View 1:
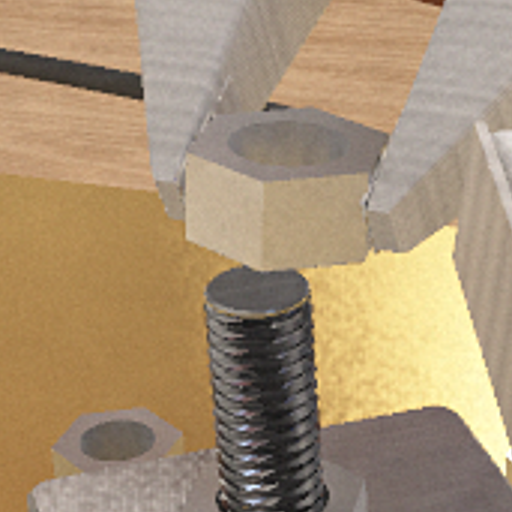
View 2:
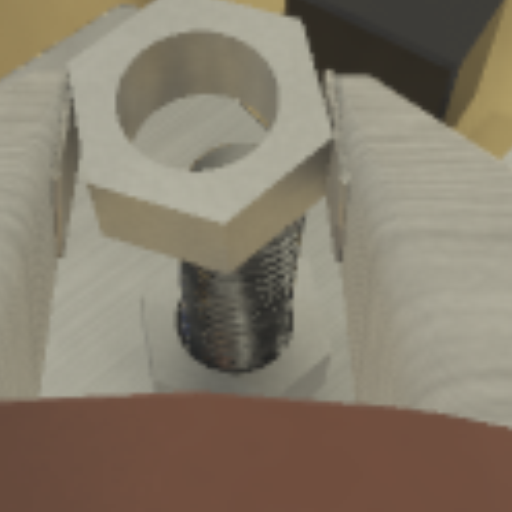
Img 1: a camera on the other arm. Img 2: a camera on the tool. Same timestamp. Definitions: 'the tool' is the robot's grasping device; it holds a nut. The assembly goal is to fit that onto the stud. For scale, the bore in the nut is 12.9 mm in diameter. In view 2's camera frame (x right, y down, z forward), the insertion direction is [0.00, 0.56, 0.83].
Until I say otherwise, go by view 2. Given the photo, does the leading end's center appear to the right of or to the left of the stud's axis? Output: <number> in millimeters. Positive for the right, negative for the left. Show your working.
Leading end at (203,158), stud at (243,193)
Gap along the axis ≈ 7.0 mm
Pushed straight on, it lands at (203,199)
Its miss has a component of 39.9 px to the left
Scale that way ≈ 11.03 px/mm
Offset = 39.9 / 11.03 = 3.6 mm
Answer: -3.6

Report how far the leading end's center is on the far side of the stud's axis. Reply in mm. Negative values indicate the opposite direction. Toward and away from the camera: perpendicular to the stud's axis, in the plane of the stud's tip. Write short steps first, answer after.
View 2: leading end at (203,158), stud at (243,193)
View 1: leading end at (286,231), stud at (256,286)
Let g be the gap along the axis, d the offset away from view 2's camera, and s the offset to the right in view 2
s ≈ -3.6 mm
In view 2 it looks 2.7 mm out along the axis: 0.51 g + 0.86 d + 0.03 s = 2.7
In view 1 it looks 5.7 mm out along the axis: 0.88 g - 0.41 d + 0.23 s = 5.7
Solving: g = 7.0 mm, d = -0.9 mm
Answer: -0.9

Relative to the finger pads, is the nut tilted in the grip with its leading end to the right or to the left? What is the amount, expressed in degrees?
right, 4°

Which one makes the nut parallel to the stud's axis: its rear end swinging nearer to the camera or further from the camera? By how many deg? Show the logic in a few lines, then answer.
If it were straight, the nut would be seen about 32° from end-on
It's seen about 28° from end-on
Its rear end leans 32 - 28 = 4° nearer to the camera, so its leading end points further from the camera
Answer: further, 4°

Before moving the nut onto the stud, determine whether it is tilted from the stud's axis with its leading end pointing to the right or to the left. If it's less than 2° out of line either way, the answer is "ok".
right

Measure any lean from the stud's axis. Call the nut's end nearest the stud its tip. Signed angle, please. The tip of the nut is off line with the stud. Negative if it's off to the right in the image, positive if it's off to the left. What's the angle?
-3°

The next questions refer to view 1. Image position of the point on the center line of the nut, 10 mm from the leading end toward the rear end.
(288,144)

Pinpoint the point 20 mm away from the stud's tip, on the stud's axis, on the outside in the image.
(244,119)

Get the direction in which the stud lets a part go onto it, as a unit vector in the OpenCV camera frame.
[0.13, 0.90, 0.42]

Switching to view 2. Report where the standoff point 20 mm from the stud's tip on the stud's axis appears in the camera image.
(252,63)

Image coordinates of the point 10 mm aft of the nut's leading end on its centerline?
(197,100)

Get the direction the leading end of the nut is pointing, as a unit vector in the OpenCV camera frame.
[0.06, 0.50, 0.87]

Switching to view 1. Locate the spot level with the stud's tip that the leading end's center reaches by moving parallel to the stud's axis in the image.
(289,289)

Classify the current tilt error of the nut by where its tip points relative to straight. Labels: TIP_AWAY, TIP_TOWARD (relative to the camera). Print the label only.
TIP_TOWARD

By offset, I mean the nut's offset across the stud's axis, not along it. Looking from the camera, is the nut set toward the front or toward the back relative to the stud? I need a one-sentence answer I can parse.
It is set toward the front.

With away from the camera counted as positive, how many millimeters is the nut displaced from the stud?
-1.0 mm
